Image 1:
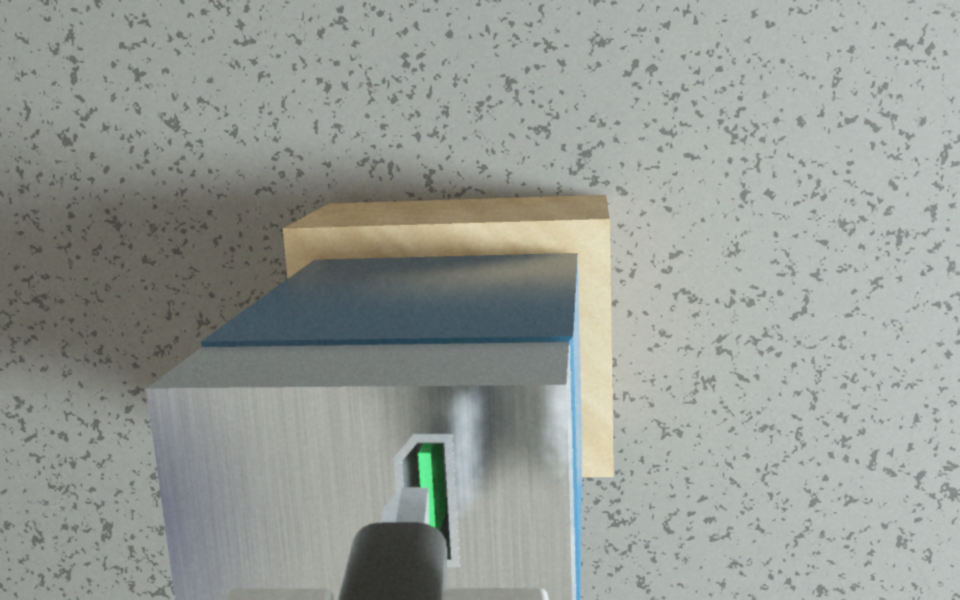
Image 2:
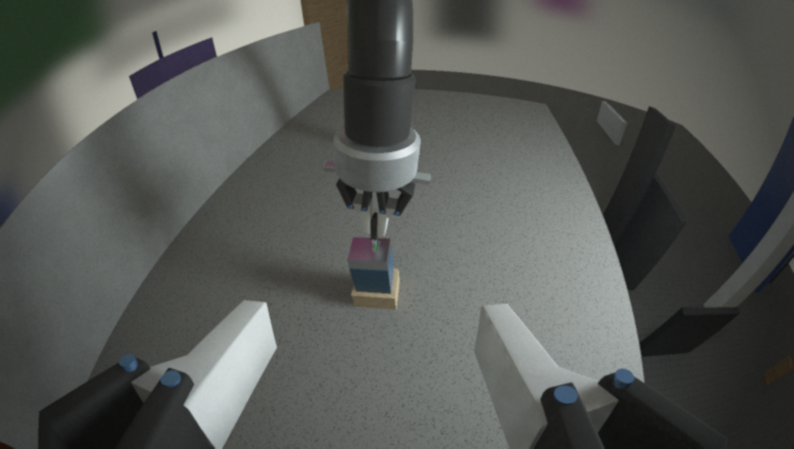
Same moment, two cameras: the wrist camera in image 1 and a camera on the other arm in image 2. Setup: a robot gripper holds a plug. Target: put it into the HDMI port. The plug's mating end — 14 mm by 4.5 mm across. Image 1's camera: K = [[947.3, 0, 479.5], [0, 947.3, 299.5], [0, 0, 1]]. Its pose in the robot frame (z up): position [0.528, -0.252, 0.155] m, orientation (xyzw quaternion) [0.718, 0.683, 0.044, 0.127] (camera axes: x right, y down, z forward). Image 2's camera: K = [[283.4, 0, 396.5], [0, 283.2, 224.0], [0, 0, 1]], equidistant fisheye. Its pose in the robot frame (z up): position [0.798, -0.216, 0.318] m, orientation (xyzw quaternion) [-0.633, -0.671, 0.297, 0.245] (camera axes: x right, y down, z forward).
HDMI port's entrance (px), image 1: (426, 501)
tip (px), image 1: (407, 548)
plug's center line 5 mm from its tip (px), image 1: (403, 574)
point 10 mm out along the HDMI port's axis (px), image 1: (410, 544)
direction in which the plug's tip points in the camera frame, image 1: [-0.01, -0.25, 0.97]
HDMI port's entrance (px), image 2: (375, 246)
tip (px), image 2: (374, 240)
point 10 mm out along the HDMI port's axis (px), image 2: (375, 240)
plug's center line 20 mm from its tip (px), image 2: (375, 228)
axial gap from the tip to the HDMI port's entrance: 11 mm
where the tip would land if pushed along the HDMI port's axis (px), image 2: (375, 246)
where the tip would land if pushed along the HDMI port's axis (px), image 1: (425, 501)

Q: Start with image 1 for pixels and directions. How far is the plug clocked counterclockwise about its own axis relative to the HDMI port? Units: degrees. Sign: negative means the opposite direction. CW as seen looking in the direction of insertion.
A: -3

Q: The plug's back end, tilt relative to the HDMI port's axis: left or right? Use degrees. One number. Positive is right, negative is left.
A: 6

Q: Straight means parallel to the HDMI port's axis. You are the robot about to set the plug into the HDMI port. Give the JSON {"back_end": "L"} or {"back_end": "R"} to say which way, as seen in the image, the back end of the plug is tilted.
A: {"back_end": "R"}

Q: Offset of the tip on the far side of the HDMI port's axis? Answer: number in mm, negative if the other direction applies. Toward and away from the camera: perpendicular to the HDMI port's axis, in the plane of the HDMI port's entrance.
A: 0
